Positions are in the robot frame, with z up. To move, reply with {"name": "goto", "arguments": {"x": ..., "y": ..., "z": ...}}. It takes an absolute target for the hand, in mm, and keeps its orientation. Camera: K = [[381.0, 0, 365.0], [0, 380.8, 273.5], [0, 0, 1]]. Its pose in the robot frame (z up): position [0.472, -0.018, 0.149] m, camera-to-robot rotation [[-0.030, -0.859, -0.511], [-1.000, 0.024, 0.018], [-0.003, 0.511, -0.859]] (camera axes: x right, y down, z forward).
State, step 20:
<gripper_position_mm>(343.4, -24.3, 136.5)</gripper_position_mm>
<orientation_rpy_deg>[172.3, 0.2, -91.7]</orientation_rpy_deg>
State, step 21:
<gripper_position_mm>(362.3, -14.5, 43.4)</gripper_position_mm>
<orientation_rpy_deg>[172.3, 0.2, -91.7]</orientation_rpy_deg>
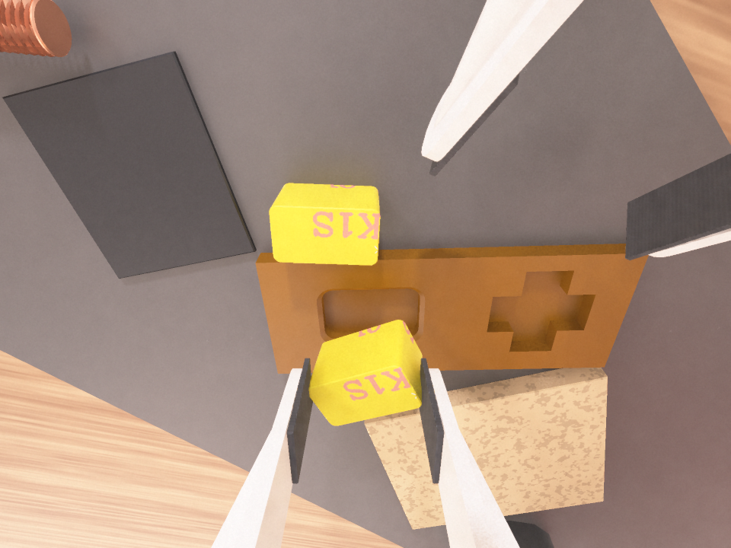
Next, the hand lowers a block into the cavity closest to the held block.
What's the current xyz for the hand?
(362.3, -14.5, 43.4)
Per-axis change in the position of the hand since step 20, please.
(18.9, 9.8, -93.1)
